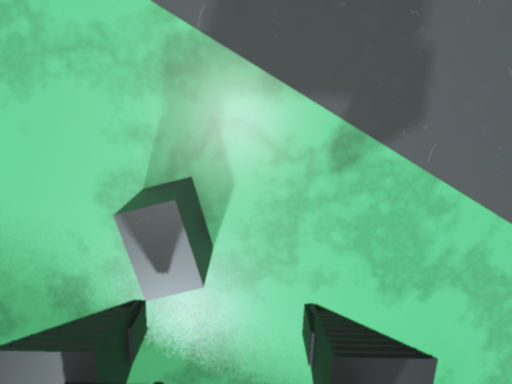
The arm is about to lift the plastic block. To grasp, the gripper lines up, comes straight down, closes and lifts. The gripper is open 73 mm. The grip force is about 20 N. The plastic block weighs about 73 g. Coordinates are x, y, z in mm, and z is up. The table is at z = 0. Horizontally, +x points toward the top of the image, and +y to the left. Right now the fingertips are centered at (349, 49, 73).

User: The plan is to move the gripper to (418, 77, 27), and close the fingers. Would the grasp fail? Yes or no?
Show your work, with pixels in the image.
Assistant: Open fingertips: (107, 153) and (243, 157)
Their height above the table: 27 mm
Way in: clear.
Between the pads: nothing. They close 10 mm to the side of it.
Answer: Yes
